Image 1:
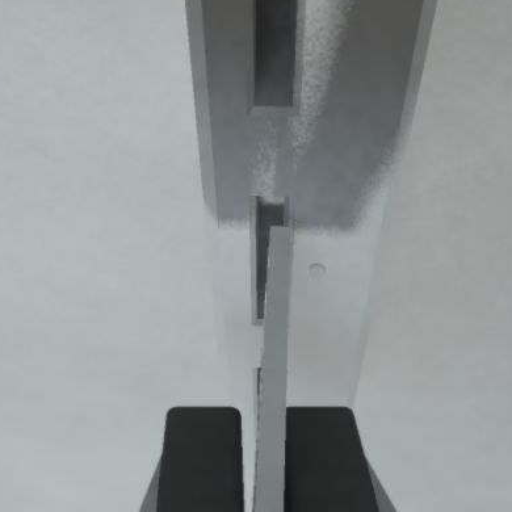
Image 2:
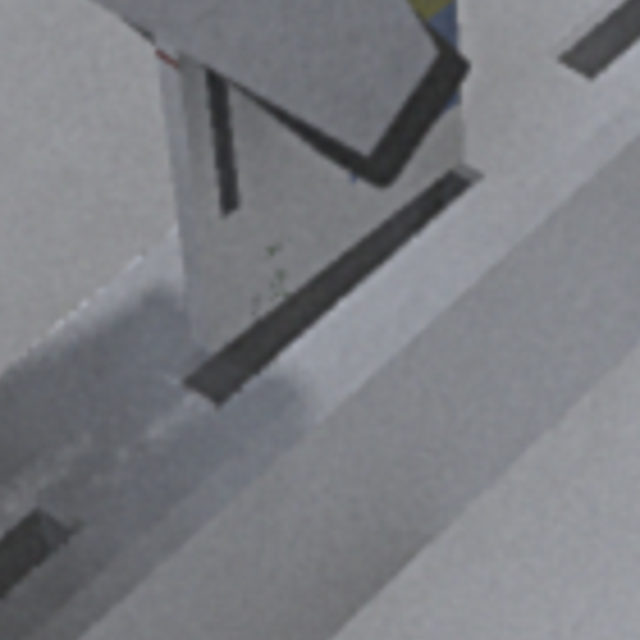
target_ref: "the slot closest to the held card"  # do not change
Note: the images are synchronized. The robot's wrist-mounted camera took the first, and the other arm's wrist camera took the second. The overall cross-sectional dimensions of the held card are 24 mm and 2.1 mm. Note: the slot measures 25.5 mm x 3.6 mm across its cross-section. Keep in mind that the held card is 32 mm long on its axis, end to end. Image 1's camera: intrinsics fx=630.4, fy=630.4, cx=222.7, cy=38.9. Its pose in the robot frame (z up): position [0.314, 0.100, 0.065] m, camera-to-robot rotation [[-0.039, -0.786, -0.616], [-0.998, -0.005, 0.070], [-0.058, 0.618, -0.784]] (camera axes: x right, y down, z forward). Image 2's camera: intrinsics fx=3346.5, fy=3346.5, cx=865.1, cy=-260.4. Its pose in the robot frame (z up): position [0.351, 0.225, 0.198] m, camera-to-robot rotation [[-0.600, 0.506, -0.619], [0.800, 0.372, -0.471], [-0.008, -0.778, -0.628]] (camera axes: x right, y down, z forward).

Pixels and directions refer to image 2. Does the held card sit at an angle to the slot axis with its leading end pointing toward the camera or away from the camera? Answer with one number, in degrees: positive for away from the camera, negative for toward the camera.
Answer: +1
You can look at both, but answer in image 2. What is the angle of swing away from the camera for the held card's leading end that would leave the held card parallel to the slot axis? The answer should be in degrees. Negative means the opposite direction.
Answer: -1
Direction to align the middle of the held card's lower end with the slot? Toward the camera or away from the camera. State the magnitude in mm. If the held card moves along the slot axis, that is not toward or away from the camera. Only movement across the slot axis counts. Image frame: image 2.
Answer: Toward, 0.8 mm
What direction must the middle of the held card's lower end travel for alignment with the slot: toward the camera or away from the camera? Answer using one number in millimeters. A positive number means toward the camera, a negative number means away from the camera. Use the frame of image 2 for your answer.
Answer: +0.8
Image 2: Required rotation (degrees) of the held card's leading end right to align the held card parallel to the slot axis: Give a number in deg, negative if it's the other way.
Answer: +3
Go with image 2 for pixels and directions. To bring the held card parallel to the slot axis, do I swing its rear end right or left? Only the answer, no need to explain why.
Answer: Left
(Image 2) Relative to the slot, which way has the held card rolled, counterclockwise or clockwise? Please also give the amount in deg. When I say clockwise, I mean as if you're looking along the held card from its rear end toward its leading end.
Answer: Clockwise, 2 degrees
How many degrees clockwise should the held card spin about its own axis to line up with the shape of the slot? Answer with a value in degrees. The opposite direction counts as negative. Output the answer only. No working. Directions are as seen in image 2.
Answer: -2
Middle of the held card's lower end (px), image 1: (275, 285)
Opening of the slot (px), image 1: (271, 268)
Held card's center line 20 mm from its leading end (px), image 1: (266, 489)
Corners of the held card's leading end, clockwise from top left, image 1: (270, 224), (290, 226), (278, 335), (262, 333)
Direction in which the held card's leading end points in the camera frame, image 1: [0.10, -0.64, 0.77]
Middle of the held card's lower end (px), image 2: (332, 247)
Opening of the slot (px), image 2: (331, 273)
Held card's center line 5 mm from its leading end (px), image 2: (328, 198)
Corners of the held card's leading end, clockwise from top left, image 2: (192, 340), (443, 145), (464, 160), (213, 356)
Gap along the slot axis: 1.7 mm
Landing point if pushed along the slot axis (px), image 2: (335, 263)
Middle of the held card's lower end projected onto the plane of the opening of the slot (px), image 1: (275, 272)
